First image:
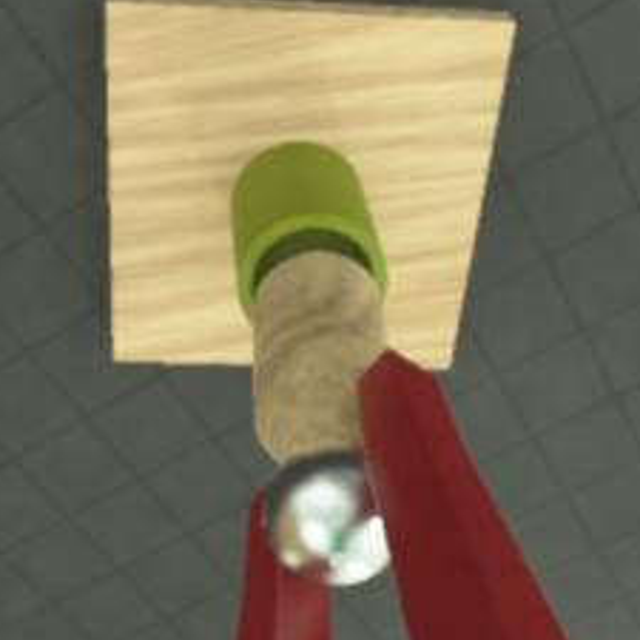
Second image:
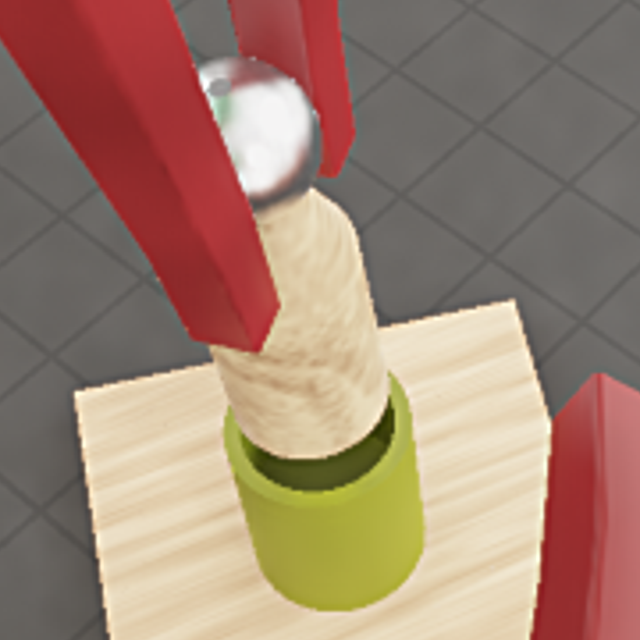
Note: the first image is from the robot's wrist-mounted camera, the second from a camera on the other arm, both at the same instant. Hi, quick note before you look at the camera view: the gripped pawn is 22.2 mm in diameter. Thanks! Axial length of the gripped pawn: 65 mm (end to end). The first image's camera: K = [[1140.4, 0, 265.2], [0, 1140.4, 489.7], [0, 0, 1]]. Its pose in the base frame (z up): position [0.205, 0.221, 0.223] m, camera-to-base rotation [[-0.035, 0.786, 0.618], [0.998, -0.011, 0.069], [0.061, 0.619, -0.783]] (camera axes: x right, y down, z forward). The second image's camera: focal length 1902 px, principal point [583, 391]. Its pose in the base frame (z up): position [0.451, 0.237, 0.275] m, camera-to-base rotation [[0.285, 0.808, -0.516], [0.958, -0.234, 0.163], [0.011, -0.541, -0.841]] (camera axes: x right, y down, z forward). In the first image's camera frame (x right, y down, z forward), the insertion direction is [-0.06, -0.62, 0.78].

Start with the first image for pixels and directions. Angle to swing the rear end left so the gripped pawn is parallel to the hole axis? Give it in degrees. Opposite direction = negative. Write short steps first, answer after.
Leading end at [317, 308]
50 mm back along its center line: [333, 487]
If it were straight, that would be at [351, 485]
The difference has a component of 18.3 px left
At about 7.17 px/mm, that's 18.3 / 7.17 = 2.6 mm
Its rear end leans asin(2.6 / 50) = 3° that way, so its leading end points right
Answer: -3
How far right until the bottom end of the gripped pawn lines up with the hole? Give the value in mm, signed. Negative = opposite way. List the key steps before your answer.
Leading end at [317, 308], hole at [312, 285]
Gap along the axis ≈ 8.7 mm
Pushed straight in, it lands at [312, 285]
Its miss has a component of 0.1 px left
Scale that way ≈ 5.57 px/mm
Offset = 0.1 / 5.57 = 0.0 mm
Answer: 0.0
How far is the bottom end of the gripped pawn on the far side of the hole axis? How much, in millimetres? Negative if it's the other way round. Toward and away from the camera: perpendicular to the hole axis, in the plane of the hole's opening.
0.0
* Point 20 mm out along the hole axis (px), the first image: [323, 342]
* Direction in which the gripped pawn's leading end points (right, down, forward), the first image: [-0.01, -0.62, 0.78]
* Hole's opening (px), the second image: [317, 424]
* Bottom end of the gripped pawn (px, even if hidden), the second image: [311, 392]
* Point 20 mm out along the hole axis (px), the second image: [302, 347]
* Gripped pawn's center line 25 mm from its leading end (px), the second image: [280, 291]
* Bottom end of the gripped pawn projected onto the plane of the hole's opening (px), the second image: [317, 424]
